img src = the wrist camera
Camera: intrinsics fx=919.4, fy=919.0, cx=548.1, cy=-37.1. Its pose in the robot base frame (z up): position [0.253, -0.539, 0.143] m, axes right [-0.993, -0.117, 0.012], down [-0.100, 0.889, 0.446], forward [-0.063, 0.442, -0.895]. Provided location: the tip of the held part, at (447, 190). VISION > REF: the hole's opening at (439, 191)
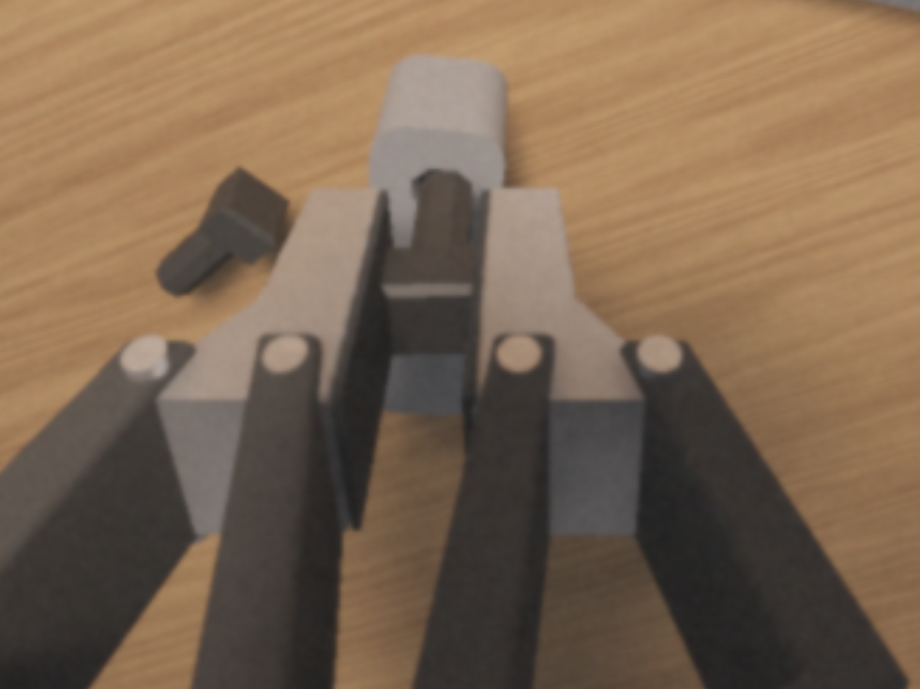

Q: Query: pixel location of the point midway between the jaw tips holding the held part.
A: (439, 251)
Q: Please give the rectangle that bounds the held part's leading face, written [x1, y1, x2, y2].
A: [420, 169, 473, 211]
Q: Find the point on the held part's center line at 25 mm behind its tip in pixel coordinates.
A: (432, 311)
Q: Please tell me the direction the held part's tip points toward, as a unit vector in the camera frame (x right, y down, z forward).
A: [-0.02, -0.43, 0.90]
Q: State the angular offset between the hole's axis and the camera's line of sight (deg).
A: 40.8 degrees
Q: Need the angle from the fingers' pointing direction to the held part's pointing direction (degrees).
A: 2.4 degrees
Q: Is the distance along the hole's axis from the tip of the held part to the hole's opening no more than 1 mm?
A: no
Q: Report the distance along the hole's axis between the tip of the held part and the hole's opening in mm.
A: 6.7 mm
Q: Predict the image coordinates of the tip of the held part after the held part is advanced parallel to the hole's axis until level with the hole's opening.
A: (450, 163)
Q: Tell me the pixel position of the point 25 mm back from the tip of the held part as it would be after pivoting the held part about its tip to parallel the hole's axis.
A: (430, 314)
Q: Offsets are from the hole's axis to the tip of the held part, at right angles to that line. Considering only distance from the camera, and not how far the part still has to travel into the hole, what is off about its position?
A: It is too close to the camera
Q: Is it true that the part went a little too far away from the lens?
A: No
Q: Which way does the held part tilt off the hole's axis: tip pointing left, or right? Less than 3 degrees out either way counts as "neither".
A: neither
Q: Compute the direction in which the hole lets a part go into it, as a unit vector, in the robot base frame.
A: [0.00, 0.00, -1.00]
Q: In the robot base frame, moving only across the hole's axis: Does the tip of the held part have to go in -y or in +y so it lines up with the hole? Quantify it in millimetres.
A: +y, 6.2 mm
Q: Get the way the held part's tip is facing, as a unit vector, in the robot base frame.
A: [0.01, 0.02, -1.00]
